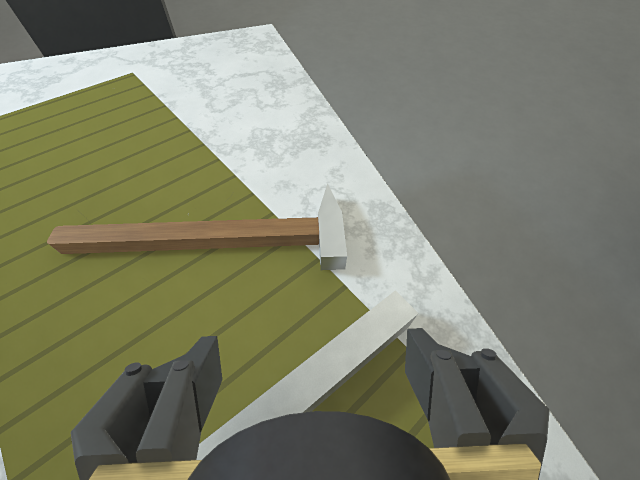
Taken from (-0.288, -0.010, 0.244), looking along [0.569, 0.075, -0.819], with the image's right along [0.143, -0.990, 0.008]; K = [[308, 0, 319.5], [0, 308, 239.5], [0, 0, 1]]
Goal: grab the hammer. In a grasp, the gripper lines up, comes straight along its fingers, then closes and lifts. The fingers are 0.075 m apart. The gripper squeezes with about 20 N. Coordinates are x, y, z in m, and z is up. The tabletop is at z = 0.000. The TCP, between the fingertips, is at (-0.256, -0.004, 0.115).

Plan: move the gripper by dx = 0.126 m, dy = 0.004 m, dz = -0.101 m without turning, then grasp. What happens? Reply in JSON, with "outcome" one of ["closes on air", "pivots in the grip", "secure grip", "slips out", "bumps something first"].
{"outcome": "secure grip"}
